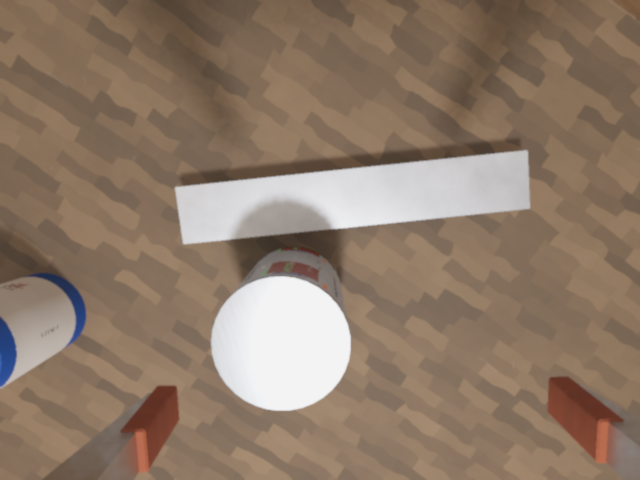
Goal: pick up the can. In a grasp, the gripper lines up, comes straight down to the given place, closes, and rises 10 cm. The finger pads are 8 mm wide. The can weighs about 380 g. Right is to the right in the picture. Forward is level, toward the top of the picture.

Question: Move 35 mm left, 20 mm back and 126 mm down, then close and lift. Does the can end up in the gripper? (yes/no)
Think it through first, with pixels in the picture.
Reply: Open fingertips: (191, 327) and (374, 323)
Their height above the table: 83 mm
Way in: clear.
The fingers overlap it by 27 mm from their tips.
Width at the pads: 73 mm
Once gripped, the pads press on it head-on.
Weight: about 380 g
Center of mass: (288, 313), 2 mm horizontally from the middle of where it's gripped
The pads can hold that.
Answer: yes
